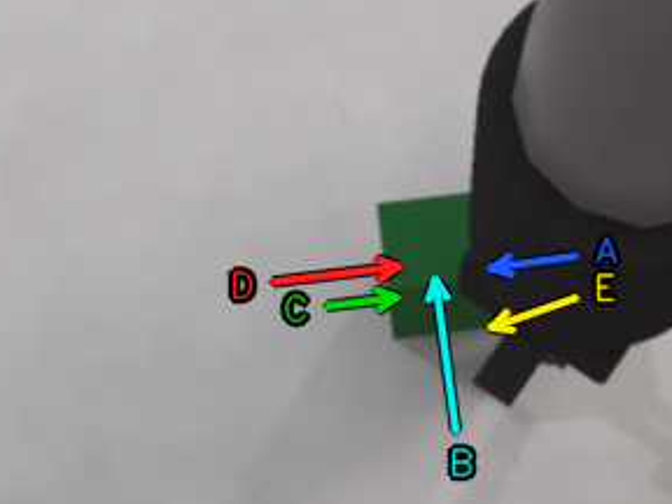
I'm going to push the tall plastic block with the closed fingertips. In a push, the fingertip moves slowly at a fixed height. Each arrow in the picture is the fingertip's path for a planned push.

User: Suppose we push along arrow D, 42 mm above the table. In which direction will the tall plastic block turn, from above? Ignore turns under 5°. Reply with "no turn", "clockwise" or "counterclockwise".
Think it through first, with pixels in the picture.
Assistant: The push goes from (274, 281) to (398, 266).
In the picture, it goes mostly right.
The center of mass is at (453, 267). Projected to the push's height, it's at (453, 259).
The push's line passes through the center of mass.
Pushing right, through the center of mass, slides it with almost no turn.
Answer: no turn
